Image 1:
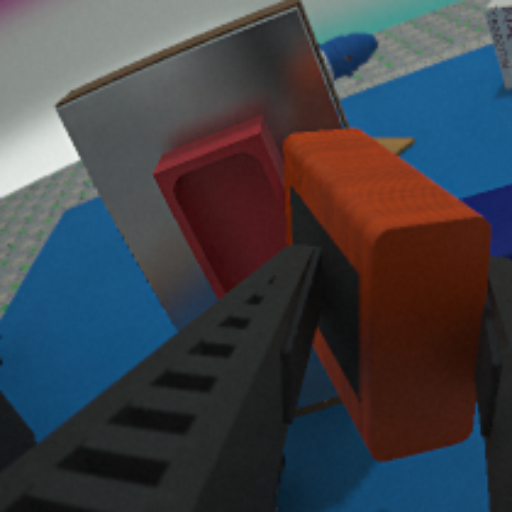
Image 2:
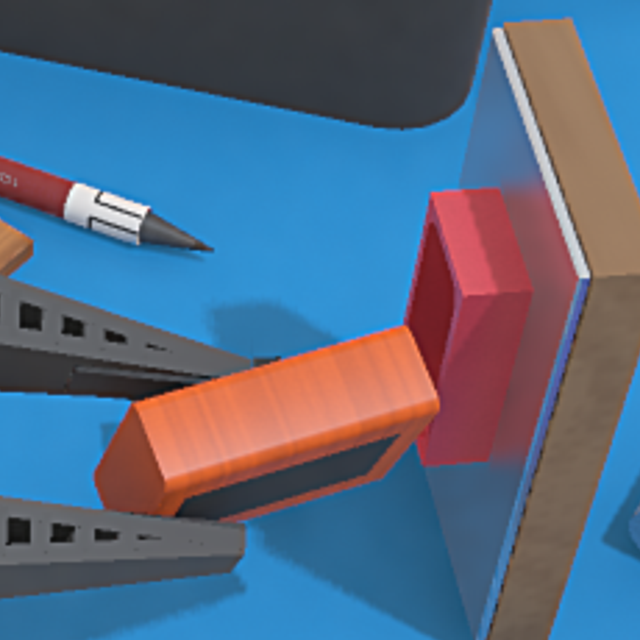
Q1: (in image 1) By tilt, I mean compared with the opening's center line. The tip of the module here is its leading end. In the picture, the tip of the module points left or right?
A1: left
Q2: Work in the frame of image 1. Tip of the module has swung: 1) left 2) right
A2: 1
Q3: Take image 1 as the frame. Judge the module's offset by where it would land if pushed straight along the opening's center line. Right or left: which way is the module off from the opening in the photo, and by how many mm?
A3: Right, 16.4 mm
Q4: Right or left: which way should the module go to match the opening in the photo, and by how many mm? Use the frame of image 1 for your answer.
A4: Left, 16.4 mm
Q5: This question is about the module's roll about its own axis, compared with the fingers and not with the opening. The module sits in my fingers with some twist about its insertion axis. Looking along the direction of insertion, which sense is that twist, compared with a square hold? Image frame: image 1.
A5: Counterclockwise
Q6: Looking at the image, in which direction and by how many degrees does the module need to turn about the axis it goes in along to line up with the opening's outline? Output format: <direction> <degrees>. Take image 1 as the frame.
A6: counterclockwise 21
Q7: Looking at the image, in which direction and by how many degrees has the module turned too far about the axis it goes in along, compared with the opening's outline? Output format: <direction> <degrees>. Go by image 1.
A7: clockwise 21
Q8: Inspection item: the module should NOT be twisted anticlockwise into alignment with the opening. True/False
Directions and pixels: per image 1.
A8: False
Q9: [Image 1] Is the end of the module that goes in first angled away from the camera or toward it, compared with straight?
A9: away
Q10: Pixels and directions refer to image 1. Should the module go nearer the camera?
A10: No
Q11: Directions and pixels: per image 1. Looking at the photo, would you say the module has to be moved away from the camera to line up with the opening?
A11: Yes
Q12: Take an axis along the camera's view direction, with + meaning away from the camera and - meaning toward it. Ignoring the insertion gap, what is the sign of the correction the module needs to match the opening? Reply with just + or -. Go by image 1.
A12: +
